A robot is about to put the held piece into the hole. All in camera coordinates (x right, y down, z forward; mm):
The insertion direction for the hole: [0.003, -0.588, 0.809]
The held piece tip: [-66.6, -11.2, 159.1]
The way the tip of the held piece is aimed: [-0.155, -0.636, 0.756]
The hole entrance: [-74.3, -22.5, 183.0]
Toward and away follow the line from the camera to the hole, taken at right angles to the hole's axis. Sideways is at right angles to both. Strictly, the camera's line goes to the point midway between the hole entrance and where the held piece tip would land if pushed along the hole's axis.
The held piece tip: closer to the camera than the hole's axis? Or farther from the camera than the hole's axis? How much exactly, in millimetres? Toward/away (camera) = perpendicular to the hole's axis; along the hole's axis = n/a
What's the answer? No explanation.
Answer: 8.7 mm closer

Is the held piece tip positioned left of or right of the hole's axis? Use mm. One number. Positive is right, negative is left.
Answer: 2.9

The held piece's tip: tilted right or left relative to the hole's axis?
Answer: left
